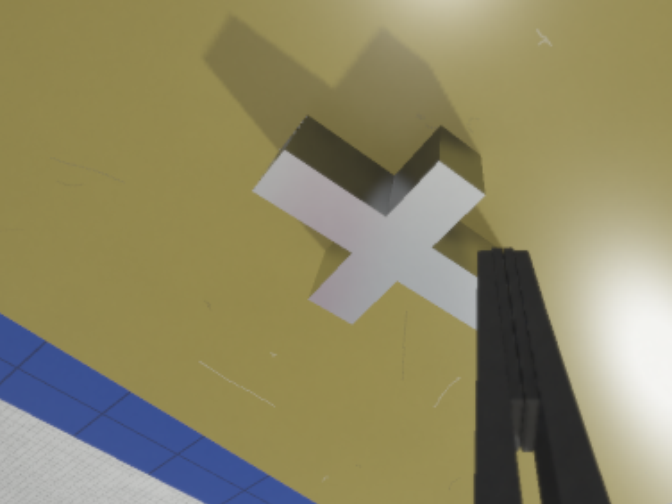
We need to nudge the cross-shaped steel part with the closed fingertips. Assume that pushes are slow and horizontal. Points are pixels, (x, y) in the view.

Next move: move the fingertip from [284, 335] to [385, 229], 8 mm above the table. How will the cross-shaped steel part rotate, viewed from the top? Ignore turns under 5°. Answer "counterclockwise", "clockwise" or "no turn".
no turn
